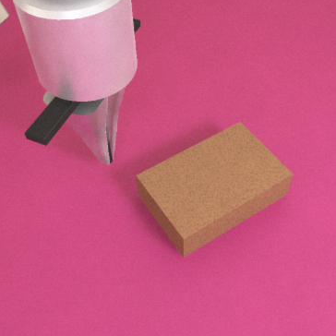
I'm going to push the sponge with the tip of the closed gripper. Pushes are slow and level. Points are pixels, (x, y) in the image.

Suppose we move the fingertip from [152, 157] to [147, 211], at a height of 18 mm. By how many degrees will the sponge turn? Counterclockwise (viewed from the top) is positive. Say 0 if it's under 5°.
24
